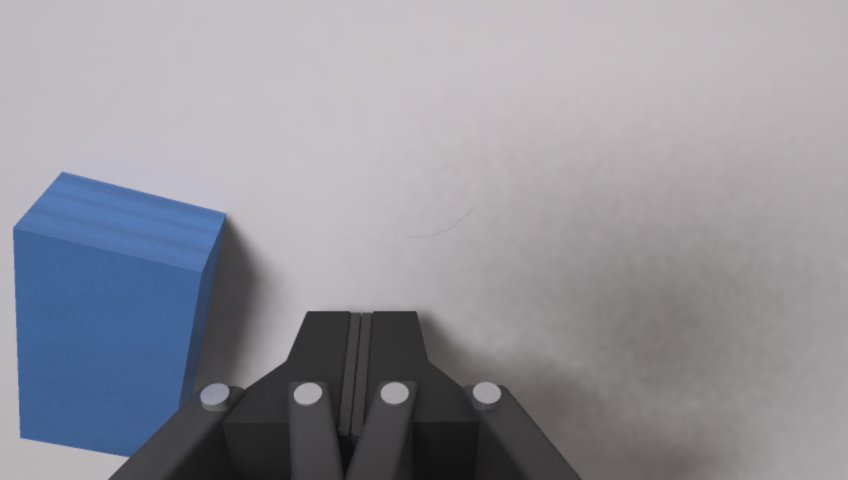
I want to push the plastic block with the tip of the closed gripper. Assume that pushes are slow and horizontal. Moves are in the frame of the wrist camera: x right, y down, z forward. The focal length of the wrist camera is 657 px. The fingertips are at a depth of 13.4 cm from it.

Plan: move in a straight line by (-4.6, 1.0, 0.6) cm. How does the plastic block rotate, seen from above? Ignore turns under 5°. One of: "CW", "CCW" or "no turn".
CW

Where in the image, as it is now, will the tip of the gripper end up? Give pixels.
(154, 393)
